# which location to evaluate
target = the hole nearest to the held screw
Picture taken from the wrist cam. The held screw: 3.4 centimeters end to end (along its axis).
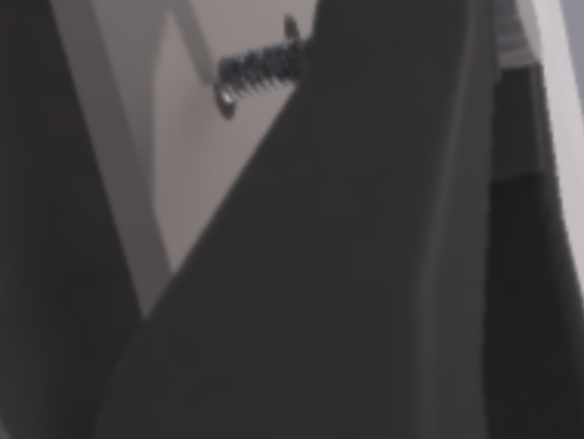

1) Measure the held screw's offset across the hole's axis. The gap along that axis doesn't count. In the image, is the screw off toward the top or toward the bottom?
Top
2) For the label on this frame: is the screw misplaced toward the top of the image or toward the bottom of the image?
Top
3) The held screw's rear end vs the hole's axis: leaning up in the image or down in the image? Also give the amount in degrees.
down, 1°
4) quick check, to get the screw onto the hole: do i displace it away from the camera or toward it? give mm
away from the camera, 2.6 mm
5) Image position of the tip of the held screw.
(225, 79)
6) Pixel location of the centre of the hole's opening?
(224, 96)
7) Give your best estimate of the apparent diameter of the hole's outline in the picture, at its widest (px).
50 px
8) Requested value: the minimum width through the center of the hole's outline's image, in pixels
20 px
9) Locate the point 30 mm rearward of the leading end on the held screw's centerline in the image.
(490, 11)
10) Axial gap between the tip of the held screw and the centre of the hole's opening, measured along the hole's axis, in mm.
1.6 mm
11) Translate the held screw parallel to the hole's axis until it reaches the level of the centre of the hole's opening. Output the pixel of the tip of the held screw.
(211, 83)
